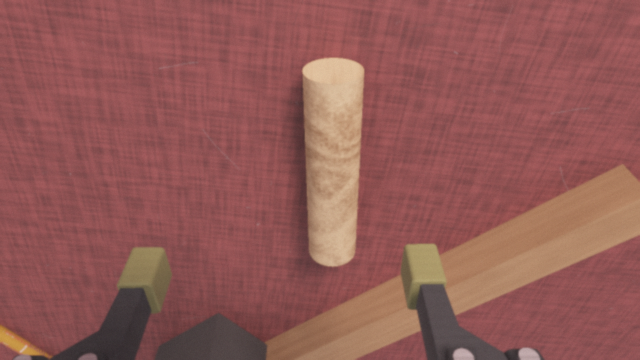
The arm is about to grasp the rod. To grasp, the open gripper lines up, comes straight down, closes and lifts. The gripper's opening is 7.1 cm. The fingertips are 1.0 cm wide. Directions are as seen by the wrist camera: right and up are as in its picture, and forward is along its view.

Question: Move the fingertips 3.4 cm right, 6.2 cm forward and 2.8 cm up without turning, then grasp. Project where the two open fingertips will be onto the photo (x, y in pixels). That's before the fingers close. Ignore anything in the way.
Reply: (292, 172) and (454, 170)

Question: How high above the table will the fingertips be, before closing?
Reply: 0.9 cm

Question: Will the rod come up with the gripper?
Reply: Yes

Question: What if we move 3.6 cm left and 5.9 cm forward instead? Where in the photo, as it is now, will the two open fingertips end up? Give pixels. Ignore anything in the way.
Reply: (130, 237) and (294, 235)

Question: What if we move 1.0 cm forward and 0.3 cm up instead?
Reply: (179, 247) and (396, 244)

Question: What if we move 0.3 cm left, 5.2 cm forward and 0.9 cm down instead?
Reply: (203, 260) and (373, 258)

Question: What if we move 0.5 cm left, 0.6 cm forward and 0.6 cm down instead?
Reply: (158, 277) and (381, 274)
